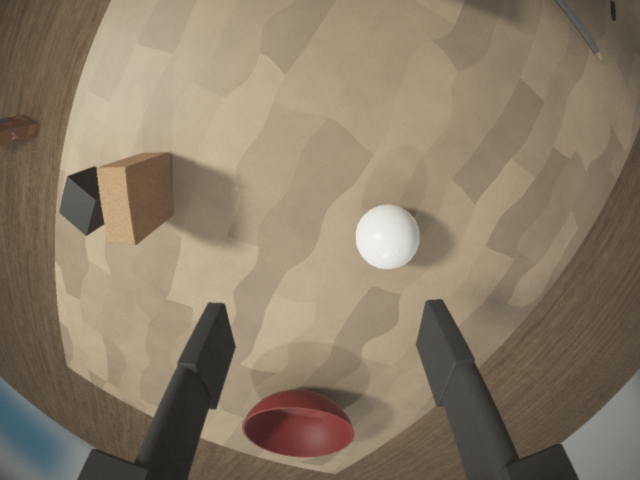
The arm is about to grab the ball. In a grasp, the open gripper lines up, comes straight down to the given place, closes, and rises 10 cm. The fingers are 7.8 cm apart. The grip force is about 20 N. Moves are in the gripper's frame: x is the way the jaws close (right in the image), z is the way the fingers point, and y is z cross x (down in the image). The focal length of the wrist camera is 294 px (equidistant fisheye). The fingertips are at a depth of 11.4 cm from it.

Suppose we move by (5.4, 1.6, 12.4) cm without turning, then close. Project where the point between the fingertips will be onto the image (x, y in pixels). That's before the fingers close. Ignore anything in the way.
(391, 238)

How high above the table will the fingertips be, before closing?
3.0 cm

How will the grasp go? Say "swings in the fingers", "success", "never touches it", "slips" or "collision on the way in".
success

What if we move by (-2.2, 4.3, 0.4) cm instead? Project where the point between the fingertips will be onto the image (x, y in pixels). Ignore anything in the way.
(282, 386)

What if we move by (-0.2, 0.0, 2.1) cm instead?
(320, 297)

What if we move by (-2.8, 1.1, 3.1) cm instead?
(271, 304)

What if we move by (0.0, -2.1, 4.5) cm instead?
(324, 234)
